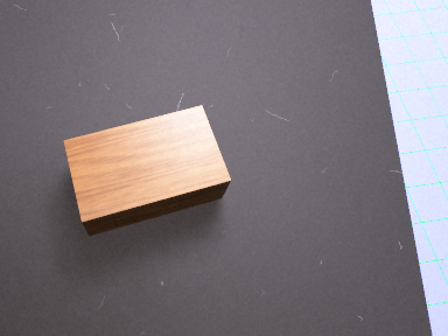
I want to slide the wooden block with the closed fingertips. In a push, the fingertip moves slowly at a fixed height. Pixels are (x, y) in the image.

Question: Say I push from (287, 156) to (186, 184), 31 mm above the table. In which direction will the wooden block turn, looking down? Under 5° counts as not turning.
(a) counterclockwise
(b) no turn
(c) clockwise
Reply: c

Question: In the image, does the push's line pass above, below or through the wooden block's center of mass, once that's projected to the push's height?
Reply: Below it

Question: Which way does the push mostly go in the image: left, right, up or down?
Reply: left
